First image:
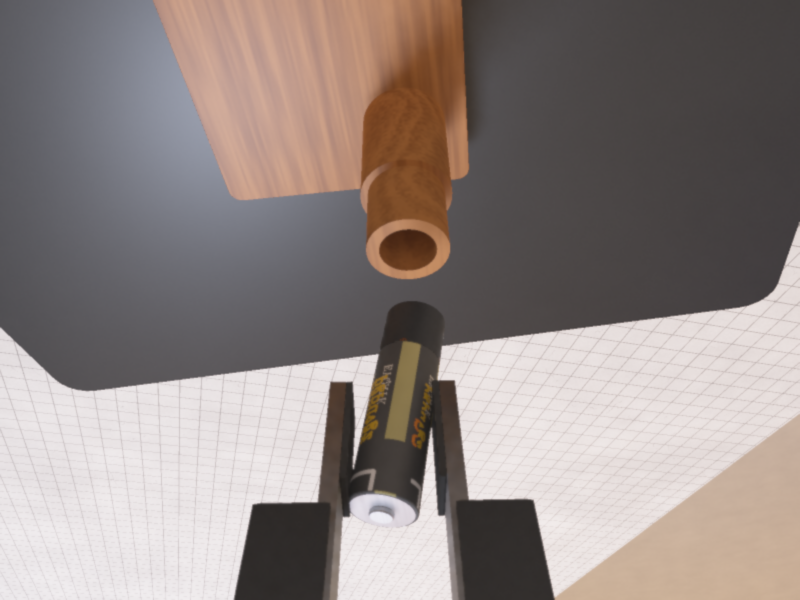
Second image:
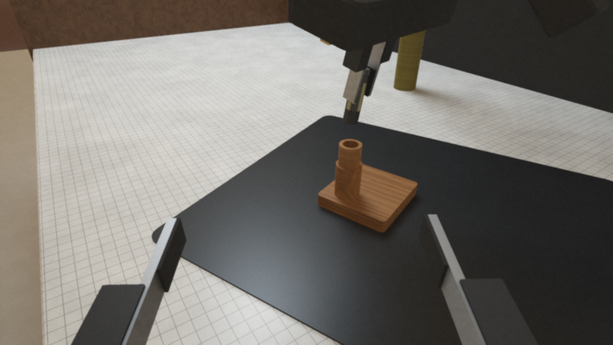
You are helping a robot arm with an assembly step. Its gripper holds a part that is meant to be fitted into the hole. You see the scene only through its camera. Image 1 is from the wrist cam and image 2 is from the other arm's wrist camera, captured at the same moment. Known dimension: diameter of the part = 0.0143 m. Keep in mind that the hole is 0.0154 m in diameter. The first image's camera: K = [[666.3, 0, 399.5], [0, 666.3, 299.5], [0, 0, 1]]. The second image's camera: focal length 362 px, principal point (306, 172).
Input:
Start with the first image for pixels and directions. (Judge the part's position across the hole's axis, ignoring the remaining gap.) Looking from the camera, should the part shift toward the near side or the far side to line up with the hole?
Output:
Near side
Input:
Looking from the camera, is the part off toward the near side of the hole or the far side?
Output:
Far side
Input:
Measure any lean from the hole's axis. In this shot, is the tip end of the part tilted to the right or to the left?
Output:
It's tilted to the right.
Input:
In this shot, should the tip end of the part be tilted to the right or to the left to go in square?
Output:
It should be tilted to the left.
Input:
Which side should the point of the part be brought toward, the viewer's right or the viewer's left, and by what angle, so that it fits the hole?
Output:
The viewer's left, 9°
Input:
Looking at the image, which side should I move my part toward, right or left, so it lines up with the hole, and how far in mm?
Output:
Left, 1.4 mm
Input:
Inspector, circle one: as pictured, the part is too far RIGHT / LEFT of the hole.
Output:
Right
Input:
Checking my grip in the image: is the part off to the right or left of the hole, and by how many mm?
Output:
Right, 1.4 mm
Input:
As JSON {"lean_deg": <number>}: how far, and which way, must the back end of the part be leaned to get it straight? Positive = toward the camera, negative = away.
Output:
{"lean_deg": -4}
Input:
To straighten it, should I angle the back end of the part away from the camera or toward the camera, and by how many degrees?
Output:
Away from the camera, 4 degrees
